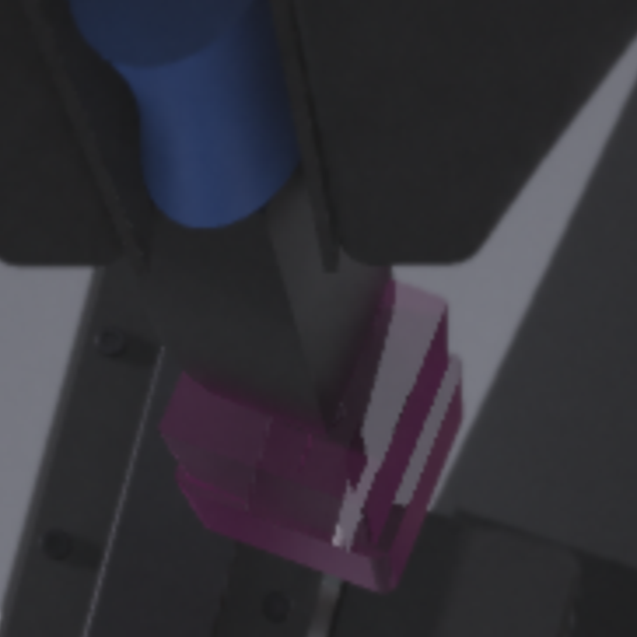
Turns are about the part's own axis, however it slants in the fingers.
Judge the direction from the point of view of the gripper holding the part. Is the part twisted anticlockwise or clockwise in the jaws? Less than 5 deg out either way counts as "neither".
Clockwise

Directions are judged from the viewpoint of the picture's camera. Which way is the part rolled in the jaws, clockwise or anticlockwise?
Clockwise
